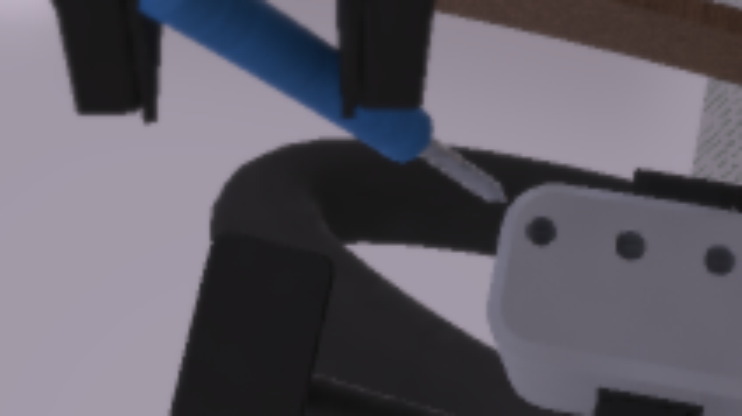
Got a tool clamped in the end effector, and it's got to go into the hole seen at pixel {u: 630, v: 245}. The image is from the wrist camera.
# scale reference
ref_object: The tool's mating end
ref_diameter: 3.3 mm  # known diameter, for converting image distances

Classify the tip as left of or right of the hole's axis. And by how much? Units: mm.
Left, 18.1 mm

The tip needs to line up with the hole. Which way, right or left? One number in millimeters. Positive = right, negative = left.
18.1

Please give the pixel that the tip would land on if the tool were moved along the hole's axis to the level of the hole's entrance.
[511, 224]

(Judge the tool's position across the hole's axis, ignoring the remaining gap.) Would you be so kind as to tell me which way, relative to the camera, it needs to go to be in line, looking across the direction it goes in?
Toward the camera

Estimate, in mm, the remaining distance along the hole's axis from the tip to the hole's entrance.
10.6 mm

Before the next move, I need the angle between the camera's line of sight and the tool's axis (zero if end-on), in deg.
30 degrees

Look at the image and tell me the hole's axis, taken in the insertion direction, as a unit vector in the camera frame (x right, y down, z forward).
[0.25, 0.12, 0.96]

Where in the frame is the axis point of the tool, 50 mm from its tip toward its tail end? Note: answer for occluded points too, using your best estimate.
[329, 83]

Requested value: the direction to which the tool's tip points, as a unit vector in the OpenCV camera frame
[0.55, 0.07, 0.83]

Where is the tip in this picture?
[505, 200]

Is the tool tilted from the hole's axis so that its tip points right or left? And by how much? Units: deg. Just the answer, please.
Right, 19 degrees

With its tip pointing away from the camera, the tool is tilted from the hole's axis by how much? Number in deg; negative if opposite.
0

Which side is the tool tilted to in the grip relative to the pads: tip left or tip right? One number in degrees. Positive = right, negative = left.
34
